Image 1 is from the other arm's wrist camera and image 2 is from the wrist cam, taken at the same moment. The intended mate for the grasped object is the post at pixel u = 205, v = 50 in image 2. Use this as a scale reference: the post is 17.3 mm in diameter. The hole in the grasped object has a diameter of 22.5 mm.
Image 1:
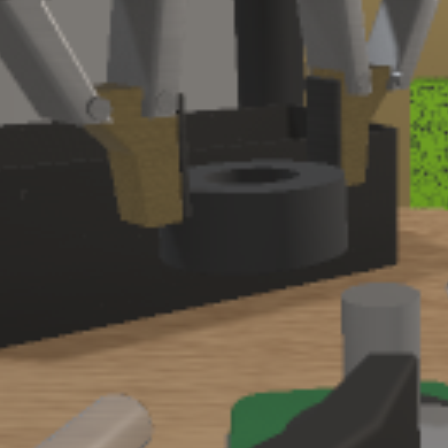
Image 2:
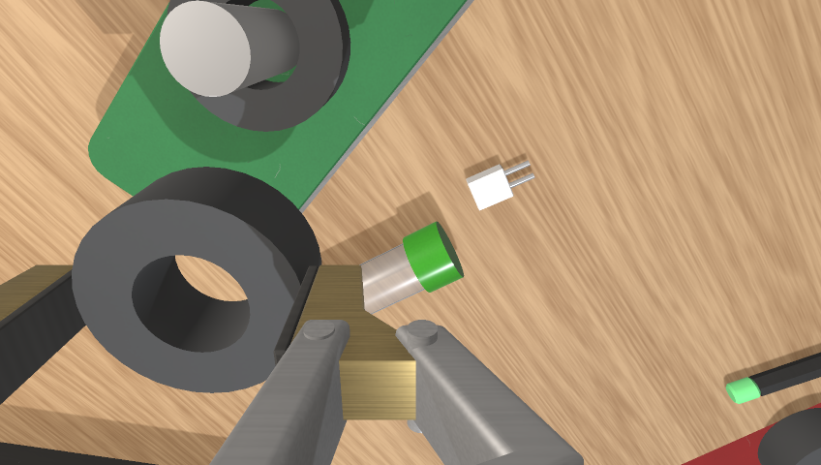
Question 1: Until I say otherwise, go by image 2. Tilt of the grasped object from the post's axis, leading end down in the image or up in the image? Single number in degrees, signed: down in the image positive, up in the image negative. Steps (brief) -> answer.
Leading end at (224, 260)
10 mm back along its center line: (208, 282)
If it were straight, that would be at (208, 281)
The difference has a component of 1.6 px down in the image
At about 4.26 px/mm, that's 1.6 / 4.26 = 0.4 mm
Its tail end leans asin(0.4 / 10) = 2° that way, so its leading end points up in the image
Answer: -2

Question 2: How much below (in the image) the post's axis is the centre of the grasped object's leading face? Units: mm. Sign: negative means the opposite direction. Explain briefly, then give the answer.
Leading end at (224, 260), post at (205, 50)
Gap along the axis ≈ 1.0 mm
Pushed straight on, it lands at (226, 258)
Its miss has a component of 208.7 px down in the image
Scale that way ≈ 4.69 px/mm
Offset = 208.7 / 4.69 = 44.5 mm
Answer: +44.5
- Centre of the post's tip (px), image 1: (381, 294)
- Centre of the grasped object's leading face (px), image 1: (256, 250)
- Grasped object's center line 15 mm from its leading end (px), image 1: (253, 190)
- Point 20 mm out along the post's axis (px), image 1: (380, 206)
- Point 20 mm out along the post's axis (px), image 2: (155, 57)
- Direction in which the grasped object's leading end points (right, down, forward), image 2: [0.00, -0.44, 0.90]
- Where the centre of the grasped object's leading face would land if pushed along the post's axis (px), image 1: (257, 254)

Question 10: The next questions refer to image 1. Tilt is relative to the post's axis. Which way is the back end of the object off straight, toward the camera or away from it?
Away from the camera, by 2°.
